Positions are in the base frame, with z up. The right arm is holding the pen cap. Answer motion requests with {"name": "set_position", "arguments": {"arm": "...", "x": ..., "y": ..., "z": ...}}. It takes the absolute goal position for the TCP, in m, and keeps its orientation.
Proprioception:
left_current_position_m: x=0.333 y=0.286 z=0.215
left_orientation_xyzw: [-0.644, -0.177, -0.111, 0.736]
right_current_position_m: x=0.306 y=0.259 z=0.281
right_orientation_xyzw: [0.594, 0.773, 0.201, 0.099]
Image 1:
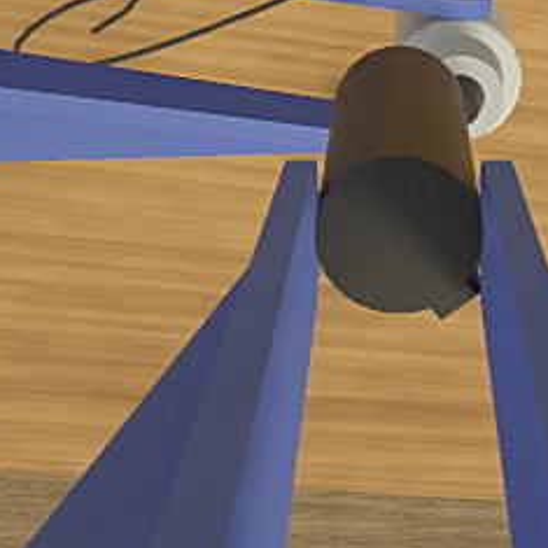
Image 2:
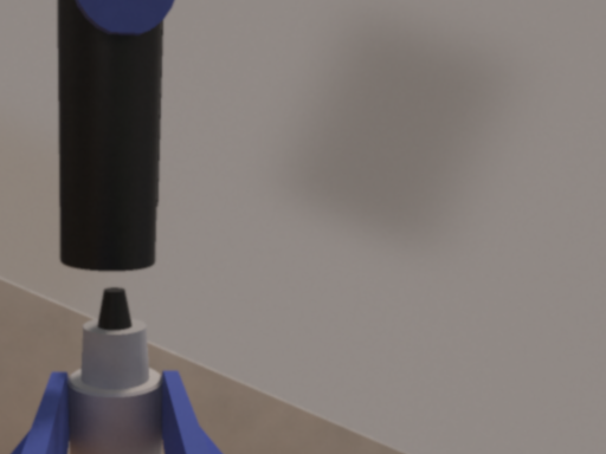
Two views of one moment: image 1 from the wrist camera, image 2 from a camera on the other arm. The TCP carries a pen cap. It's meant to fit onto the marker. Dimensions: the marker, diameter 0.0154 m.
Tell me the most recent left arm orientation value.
[-0.644, -0.177, -0.111, 0.736]
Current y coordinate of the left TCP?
0.286 m
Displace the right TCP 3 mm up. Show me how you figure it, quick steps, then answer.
Now at x=0.306 y=0.259 z=0.281
Move by x=0.000 y=0.000 z=0.003
x: 0.306 + 0.000 = 0.306
y: 0.259 + 0.000 = 0.259
z: 0.281 + 0.003 = 0.284
Answer: {"name": "set_position", "arguments": {"arm": "right", "x": 0.306, "y": 0.259, "z": 0.284}}
